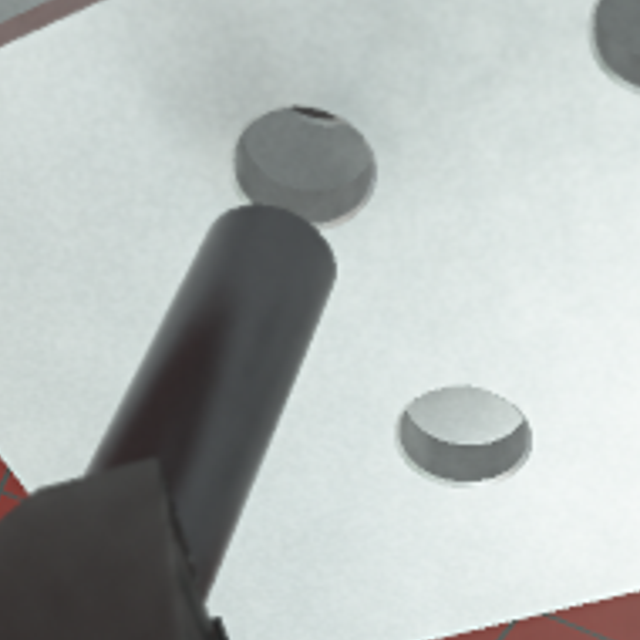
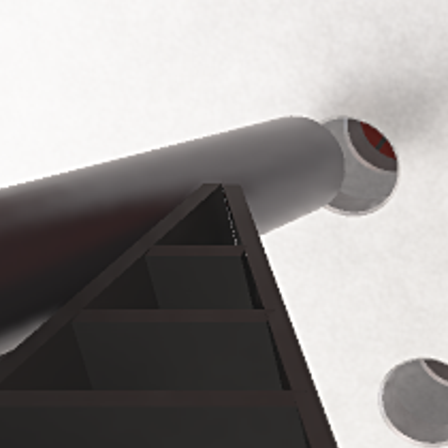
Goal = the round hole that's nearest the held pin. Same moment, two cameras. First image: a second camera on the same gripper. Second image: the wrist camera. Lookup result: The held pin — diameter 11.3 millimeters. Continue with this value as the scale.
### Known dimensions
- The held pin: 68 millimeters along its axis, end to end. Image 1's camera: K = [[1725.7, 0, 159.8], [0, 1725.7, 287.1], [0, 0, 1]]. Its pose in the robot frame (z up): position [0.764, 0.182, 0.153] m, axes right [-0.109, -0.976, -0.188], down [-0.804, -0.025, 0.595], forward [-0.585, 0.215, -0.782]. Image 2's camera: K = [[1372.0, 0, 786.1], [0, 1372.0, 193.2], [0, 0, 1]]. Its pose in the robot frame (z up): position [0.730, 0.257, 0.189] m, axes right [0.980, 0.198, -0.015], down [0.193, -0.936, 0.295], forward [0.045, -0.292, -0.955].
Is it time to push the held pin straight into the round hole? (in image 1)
No. Swing the held pin's back end 7° to the right and 4° nearer to the camera, pivoting on its leading end. Shift the held pin 1 mm to the right and 4 mm nearer to the camera. Then guide it straight in.
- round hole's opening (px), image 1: [301, 170]
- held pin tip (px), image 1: [269, 260]
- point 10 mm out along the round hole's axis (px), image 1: [285, 238]
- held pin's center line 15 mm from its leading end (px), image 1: [214, 381]
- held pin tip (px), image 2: [295, 165]
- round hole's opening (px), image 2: [348, 166]
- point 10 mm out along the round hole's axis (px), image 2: [319, 191]
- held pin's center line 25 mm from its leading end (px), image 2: [197, 199]
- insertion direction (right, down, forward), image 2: [0.01, -0.30, 0.96]
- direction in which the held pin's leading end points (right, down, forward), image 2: [0.02, -0.15, 0.99]
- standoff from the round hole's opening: 8 mm
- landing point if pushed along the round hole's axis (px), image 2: [320, 146]
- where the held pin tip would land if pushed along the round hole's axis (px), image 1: [282, 205]
